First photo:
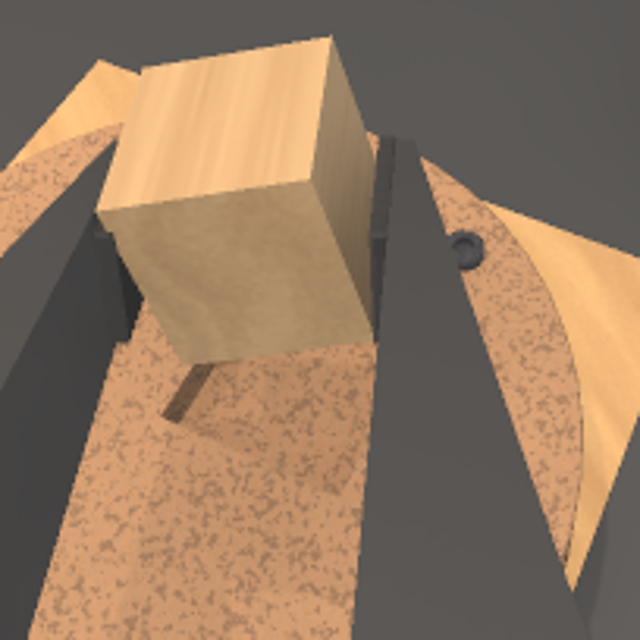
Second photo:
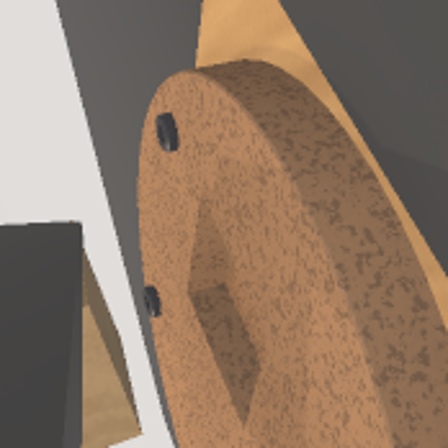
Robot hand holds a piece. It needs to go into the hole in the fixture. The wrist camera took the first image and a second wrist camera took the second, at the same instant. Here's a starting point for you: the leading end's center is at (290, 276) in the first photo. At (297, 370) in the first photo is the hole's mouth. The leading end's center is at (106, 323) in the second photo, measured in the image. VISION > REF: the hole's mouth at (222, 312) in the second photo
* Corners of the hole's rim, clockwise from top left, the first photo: (261, 259), (428, 326), (338, 498), (160, 416)
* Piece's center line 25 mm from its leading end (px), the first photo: (223, 127)
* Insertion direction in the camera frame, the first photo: [0.00, 0.69, 0.73]
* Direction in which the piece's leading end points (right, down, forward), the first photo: [0.22, 0.77, 0.60]
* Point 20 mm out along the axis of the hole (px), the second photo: (88, 346)
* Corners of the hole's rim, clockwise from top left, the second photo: (200, 191), (267, 337), (244, 429), (187, 292)
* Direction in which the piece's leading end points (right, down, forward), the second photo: [0.94, -0.33, 0.03]
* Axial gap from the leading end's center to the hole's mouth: 16 mm
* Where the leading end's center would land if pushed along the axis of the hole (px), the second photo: (213, 297)
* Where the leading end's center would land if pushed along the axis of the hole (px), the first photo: (302, 343)

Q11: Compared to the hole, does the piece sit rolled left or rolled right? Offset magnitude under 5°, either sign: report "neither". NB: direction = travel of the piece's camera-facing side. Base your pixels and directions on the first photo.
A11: Right

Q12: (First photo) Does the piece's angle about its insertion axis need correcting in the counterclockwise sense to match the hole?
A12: No.

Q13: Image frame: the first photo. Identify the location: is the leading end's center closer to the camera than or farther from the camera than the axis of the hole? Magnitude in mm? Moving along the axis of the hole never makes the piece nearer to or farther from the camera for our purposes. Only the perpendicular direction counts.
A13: Farther, 4 mm

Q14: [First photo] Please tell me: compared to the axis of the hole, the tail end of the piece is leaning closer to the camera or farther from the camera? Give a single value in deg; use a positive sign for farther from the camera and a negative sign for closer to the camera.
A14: 12

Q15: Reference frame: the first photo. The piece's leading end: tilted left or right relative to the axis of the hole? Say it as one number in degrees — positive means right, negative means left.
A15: 10

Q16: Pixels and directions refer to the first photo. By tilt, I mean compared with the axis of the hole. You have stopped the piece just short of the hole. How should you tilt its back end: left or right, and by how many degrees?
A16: Right, 10°

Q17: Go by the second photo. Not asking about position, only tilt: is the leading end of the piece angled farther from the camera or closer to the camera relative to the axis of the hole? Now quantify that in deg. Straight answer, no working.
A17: Closer, 15°
